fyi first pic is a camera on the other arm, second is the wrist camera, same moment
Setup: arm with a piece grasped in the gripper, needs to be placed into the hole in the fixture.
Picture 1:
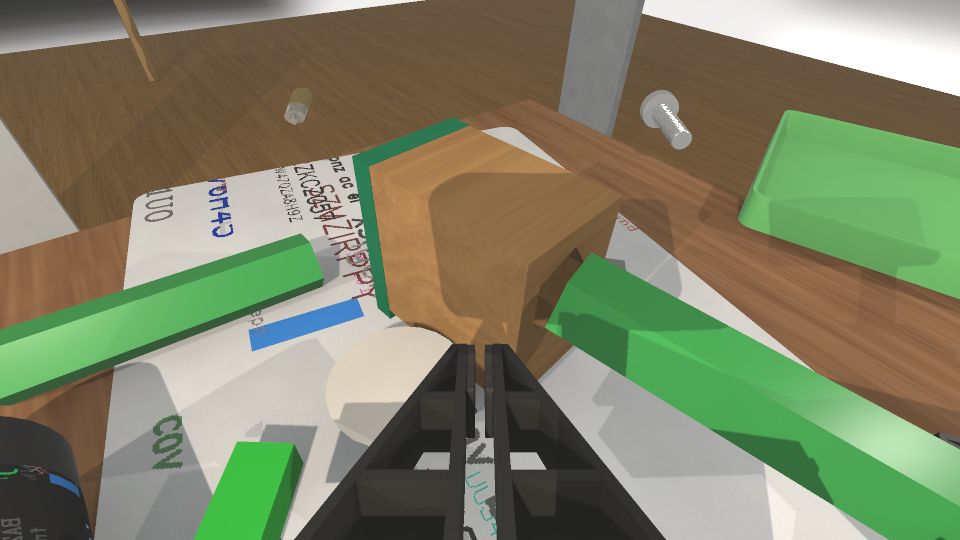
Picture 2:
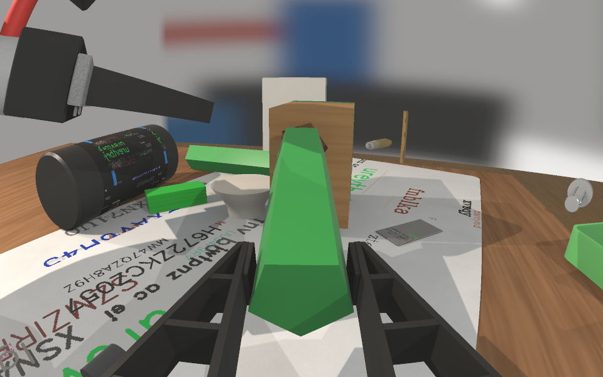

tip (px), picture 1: (568, 292)
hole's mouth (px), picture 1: (560, 287)
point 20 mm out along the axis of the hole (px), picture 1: (609, 318)
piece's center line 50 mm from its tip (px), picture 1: (711, 374)
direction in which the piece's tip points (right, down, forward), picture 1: [-0.81, -0.49, 0.31]
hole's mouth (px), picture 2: (302, 146)
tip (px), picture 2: (301, 147)
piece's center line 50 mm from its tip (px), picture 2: (301, 180)
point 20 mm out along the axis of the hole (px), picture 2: (296, 153)
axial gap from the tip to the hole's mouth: 3.7 mm
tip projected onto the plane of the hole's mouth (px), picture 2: (302, 146)
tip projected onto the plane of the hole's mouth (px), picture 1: (560, 287)
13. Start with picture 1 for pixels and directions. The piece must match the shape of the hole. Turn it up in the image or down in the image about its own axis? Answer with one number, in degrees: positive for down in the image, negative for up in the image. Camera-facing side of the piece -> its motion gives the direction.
19
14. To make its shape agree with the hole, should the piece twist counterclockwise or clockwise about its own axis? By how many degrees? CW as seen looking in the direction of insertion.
counterclockwise, 19 degrees
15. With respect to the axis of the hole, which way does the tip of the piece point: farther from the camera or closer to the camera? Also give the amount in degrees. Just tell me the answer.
closer, 12 degrees
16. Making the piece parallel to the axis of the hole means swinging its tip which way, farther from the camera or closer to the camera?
farther
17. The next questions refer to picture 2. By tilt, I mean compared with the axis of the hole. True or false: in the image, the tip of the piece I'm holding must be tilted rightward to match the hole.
True
